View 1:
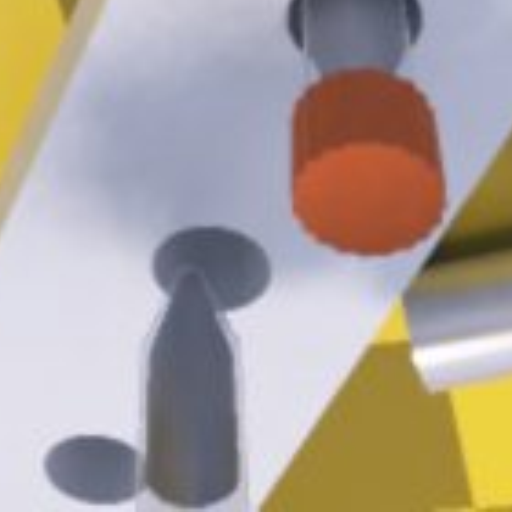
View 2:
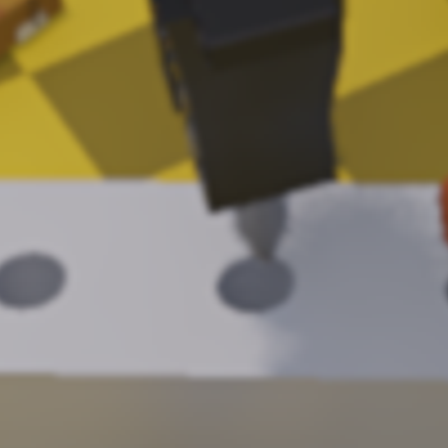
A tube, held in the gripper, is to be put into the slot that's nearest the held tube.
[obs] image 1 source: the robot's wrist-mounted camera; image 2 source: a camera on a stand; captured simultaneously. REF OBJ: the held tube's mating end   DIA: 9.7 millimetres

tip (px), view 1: [189, 272]
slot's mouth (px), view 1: [211, 270]
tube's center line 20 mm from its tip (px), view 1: [192, 472]
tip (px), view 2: [266, 259]
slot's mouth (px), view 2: [255, 284]
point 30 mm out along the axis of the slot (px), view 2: [232, 147]
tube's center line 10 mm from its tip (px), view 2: [261, 218]
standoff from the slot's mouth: 2.5 mm
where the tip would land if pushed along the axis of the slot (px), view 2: [268, 270]
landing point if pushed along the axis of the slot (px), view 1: [191, 250]
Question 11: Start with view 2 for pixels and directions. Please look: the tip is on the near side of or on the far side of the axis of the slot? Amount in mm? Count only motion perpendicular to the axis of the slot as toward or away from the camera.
far side, 2.4 mm
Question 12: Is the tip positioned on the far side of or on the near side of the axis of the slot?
far side
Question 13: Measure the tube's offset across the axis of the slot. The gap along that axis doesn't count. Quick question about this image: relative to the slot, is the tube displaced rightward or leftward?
It's displaced rightward.
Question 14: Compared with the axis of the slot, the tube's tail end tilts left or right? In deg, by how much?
right, 1°
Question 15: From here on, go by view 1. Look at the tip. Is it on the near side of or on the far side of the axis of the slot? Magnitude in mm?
near side, 2.5 mm
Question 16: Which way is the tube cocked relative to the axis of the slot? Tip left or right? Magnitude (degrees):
left, 5°
